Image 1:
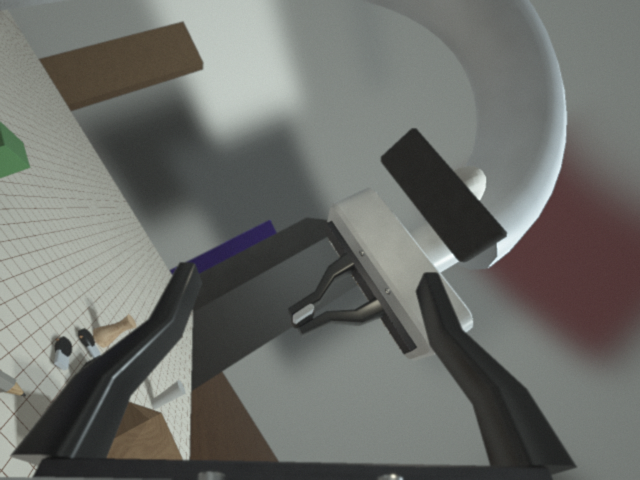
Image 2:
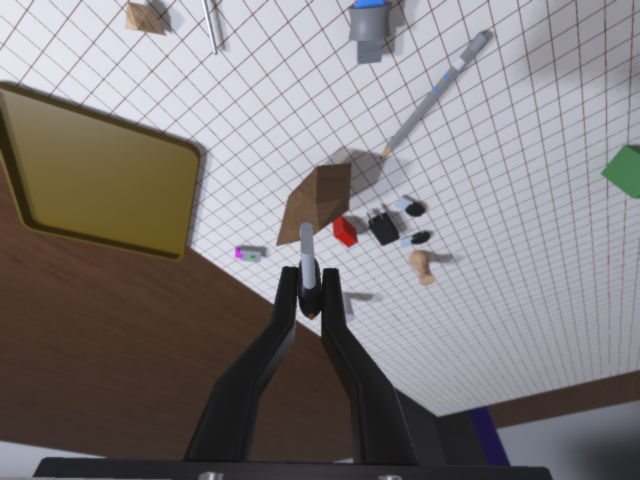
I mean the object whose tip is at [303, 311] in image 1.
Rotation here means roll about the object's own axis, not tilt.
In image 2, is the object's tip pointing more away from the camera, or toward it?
Toward

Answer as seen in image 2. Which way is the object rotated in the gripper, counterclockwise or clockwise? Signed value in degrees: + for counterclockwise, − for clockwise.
4.2

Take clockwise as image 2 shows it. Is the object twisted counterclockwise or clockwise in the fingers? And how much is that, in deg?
4.2 degrees counterclockwise
